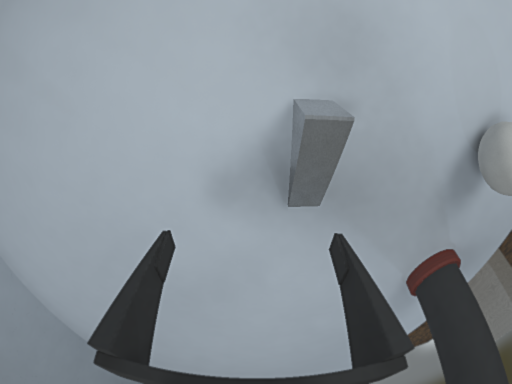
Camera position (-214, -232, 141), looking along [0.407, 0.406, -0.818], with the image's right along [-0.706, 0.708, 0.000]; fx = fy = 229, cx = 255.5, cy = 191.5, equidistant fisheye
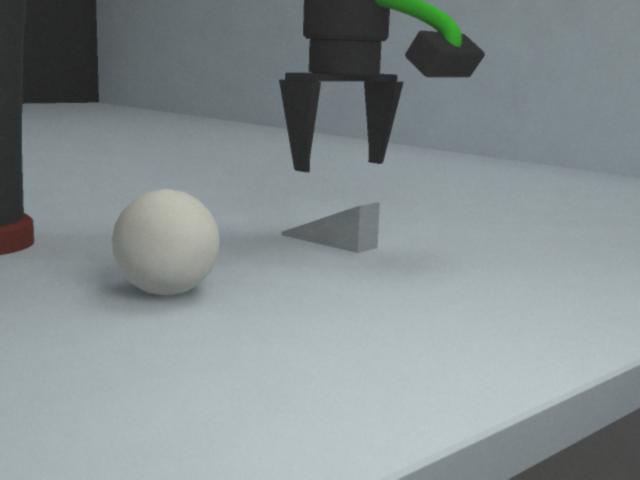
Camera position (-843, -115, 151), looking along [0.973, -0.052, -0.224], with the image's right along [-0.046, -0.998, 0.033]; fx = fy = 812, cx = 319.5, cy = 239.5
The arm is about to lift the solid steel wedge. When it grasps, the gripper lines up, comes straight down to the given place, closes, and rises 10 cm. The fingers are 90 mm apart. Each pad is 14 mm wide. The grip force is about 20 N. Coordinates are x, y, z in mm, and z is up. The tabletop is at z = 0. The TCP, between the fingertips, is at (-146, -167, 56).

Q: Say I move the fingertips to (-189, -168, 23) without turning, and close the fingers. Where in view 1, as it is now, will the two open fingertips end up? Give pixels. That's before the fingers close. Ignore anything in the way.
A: (226, 161) and (370, 167)

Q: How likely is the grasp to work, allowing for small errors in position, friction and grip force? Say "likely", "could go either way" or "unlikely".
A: could go either way

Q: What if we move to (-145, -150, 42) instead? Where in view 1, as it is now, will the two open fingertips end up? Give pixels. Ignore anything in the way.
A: (201, 237) and (339, 238)

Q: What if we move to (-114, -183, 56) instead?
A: (130, 247) and (271, 255)
